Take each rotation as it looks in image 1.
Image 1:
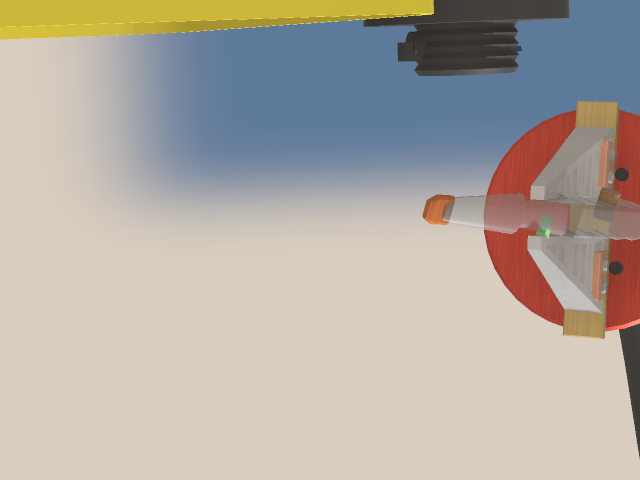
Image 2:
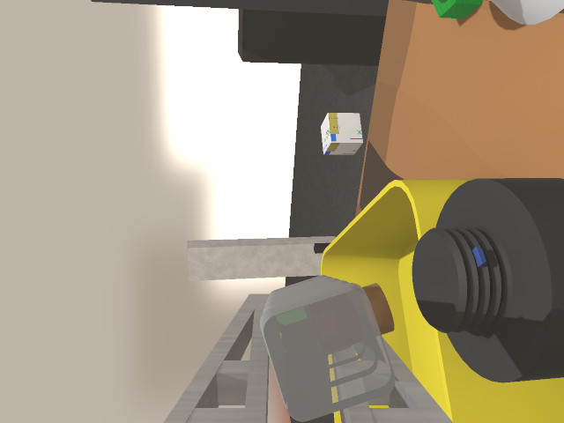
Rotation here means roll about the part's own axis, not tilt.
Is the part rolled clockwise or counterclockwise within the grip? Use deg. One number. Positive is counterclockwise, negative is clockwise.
-18

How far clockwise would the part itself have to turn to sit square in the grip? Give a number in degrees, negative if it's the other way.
-18

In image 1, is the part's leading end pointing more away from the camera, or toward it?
Toward
